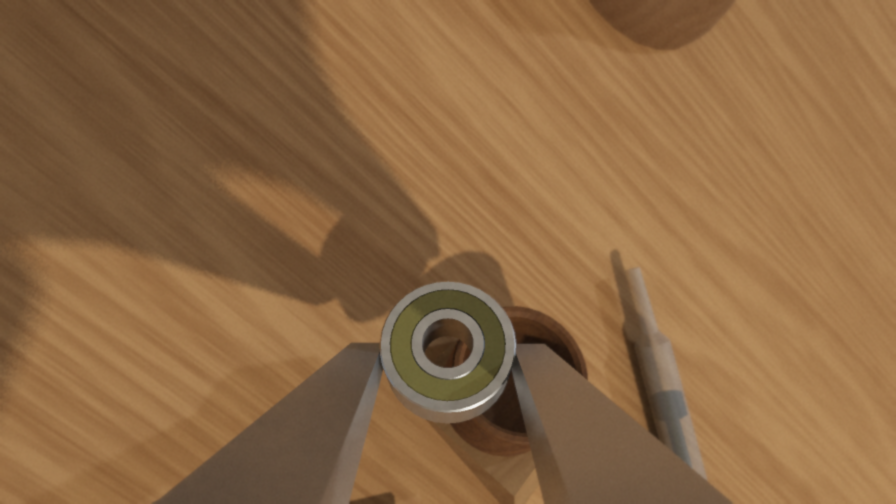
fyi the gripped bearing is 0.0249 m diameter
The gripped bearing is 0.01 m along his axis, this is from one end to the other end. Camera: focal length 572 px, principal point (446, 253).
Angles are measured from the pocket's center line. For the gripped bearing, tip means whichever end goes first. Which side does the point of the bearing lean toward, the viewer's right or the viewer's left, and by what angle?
The viewer's right, 9°
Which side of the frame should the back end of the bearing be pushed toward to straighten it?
Right
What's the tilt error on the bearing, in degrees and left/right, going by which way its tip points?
9° right
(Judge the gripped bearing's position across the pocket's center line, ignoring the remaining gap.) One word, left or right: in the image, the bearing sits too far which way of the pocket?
left
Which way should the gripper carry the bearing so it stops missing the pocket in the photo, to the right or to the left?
It should carry it to the right.
